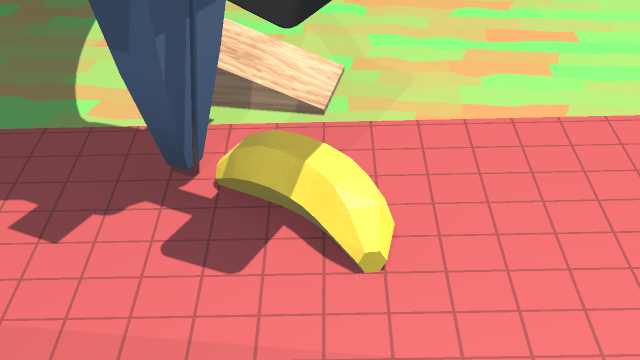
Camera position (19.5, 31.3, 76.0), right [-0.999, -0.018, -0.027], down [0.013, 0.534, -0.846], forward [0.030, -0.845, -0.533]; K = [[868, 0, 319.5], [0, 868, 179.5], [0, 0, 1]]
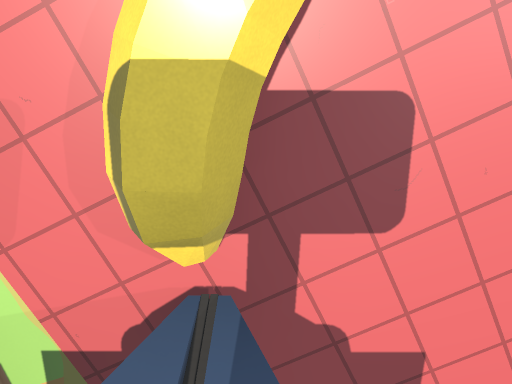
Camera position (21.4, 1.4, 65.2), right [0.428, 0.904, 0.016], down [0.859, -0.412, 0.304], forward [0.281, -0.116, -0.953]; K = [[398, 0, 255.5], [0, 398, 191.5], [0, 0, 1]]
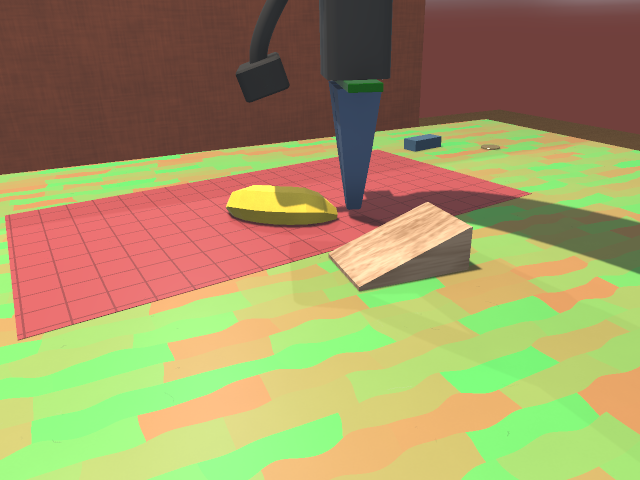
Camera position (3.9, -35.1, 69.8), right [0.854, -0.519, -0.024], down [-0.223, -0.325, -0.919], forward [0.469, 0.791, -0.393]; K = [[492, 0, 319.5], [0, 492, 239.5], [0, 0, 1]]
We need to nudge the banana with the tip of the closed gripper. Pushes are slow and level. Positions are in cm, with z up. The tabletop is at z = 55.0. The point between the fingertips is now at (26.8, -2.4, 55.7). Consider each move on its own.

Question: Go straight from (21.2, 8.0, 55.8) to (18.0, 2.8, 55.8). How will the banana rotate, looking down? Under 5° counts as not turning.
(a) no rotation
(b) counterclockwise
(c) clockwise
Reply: b

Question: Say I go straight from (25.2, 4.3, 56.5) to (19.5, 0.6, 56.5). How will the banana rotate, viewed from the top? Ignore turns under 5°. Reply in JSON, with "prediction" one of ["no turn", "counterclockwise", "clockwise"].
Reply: {"prediction": "counterclockwise"}

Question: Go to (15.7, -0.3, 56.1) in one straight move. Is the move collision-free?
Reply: No.

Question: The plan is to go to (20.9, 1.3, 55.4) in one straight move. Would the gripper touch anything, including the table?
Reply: Yes.

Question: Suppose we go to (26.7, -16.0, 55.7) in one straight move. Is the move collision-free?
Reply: No
